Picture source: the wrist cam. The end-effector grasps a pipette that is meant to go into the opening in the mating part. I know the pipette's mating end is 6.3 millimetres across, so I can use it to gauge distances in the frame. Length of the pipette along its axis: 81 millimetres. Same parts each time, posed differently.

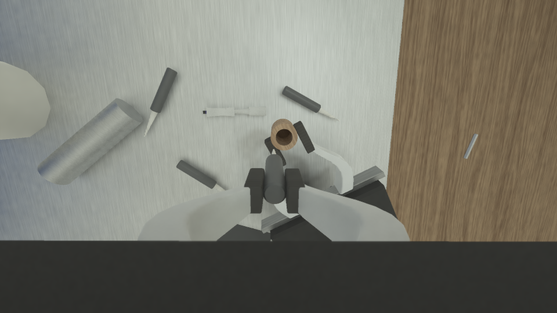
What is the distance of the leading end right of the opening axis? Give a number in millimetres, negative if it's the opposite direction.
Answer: -8.5
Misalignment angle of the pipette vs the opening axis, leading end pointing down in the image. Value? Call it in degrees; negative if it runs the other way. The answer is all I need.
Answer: -1
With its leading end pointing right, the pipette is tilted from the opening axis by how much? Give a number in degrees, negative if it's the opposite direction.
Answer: -1
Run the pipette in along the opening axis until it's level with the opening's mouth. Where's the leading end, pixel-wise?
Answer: (273, 148)
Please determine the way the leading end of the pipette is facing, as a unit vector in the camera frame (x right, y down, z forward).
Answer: [-0.02, -0.30, 0.95]

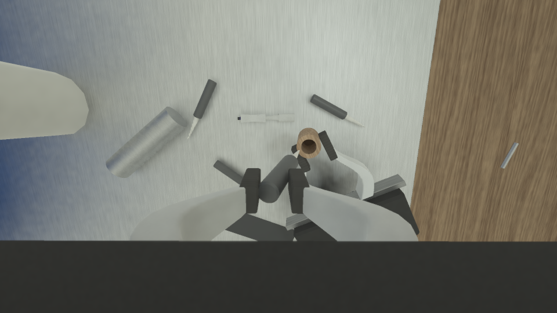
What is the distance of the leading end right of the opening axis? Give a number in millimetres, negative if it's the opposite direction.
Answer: -8.2
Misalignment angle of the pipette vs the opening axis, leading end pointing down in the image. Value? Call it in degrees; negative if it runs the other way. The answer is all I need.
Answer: 1
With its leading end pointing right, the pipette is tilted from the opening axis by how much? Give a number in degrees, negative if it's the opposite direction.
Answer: 9
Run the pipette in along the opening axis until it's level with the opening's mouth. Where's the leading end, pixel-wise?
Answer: (299, 143)
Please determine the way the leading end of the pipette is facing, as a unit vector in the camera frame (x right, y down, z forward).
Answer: [0.27, -0.28, 0.92]

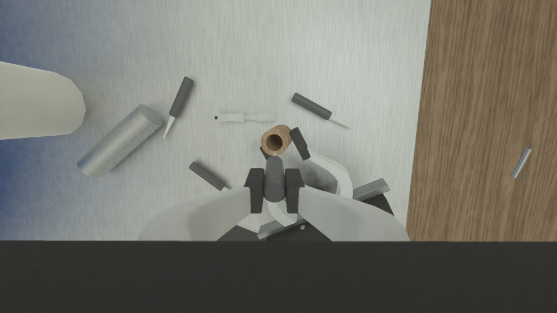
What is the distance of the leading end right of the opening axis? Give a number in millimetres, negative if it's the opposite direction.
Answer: 0.7
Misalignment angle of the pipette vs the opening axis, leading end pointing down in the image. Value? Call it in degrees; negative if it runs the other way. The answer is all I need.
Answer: 0
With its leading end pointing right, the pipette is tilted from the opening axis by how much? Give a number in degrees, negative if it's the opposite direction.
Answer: -11
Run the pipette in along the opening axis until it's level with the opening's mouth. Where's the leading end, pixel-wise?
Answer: (275, 152)
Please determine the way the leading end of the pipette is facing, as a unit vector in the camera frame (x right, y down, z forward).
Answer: [0.00, -0.26, 0.97]

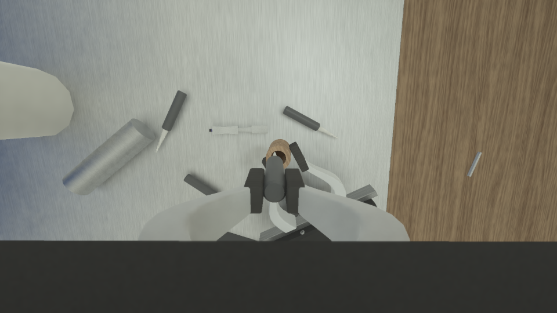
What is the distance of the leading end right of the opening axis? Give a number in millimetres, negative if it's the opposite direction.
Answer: -2.2
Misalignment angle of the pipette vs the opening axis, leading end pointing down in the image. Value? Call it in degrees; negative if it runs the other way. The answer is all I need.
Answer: 0
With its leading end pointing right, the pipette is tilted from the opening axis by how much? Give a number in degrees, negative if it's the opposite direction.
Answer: -4
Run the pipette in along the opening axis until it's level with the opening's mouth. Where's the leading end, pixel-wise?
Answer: (275, 149)
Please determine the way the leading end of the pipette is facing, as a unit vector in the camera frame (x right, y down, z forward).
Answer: [0.00, -0.26, 0.97]

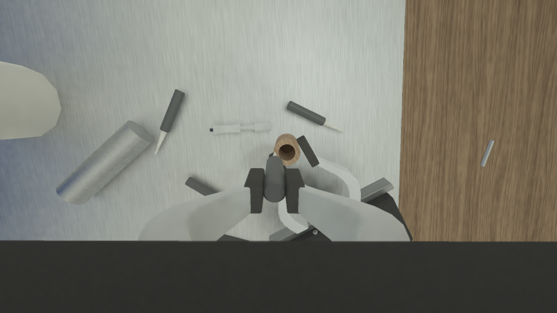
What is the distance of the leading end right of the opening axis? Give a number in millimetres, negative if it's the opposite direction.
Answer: -9.9
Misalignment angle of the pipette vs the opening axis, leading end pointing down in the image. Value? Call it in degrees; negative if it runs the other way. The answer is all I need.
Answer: -1
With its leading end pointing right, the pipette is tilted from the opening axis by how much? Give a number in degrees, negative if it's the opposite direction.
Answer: -3
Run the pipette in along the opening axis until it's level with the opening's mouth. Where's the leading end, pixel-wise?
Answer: (274, 152)
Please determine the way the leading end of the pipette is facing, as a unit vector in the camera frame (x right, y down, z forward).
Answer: [0.00, -0.26, 0.97]

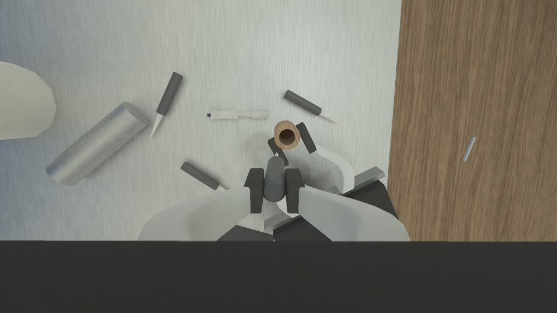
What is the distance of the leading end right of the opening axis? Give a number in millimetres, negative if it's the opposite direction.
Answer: -8.8
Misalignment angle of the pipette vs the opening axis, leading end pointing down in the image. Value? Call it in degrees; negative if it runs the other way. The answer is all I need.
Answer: 0
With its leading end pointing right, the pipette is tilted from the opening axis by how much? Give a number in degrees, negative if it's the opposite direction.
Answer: 1
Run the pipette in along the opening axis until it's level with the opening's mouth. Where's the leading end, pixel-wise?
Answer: (276, 150)
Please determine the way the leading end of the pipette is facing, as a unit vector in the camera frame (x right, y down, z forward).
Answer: [0.02, -0.25, 0.97]

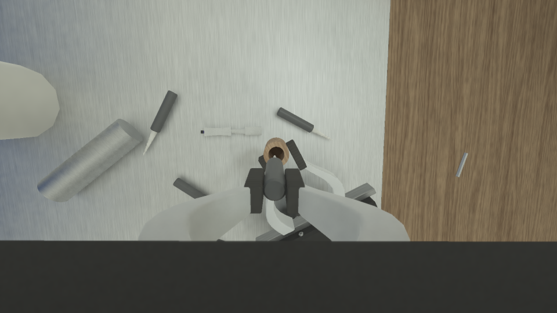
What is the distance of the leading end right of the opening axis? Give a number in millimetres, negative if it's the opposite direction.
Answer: -1.4
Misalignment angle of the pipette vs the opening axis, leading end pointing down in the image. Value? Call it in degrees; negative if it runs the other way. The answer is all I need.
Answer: -1
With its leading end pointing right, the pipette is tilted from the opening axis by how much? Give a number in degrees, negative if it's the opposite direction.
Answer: 0
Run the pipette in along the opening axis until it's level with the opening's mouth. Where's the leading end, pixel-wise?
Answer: (274, 154)
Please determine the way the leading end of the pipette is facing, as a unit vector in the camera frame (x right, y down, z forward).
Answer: [-0.01, -0.21, 0.98]

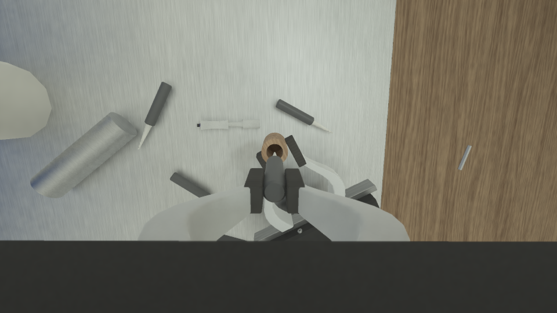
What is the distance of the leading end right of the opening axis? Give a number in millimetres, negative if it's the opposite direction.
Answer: 0.0
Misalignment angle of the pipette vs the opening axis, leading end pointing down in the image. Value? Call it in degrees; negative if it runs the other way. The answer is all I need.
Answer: 0
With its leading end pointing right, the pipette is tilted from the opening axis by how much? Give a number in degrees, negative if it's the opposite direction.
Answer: 0
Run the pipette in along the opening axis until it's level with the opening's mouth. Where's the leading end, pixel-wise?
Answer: (274, 152)
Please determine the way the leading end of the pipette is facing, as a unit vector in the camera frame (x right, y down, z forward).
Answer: [0.00, -0.26, 0.97]
